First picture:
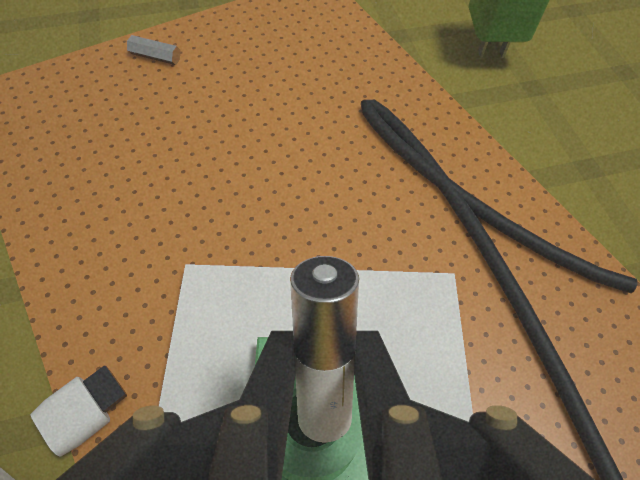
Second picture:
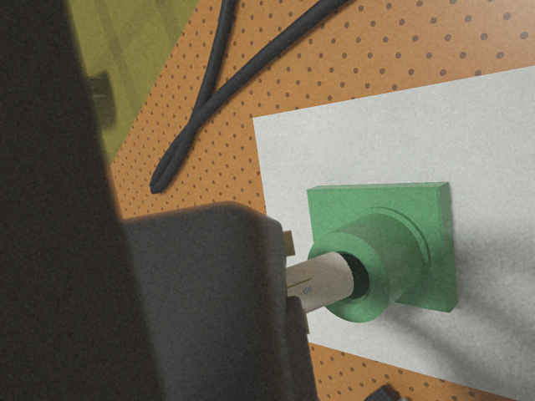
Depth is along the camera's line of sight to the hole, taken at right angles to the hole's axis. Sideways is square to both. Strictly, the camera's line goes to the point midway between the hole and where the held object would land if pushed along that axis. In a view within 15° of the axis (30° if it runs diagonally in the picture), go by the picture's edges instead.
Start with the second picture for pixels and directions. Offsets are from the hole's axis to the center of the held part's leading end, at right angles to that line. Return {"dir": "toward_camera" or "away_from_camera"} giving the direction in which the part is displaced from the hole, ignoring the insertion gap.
{"dir": "toward_camera"}
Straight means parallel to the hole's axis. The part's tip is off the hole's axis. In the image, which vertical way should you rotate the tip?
Up
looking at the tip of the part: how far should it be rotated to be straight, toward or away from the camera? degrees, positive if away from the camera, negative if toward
+20°
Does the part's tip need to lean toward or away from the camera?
It needs to lean away from the camera.
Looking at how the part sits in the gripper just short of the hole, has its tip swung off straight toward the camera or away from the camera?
Its tip has swung 20° toward the camera.
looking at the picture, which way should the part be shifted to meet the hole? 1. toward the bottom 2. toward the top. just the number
1
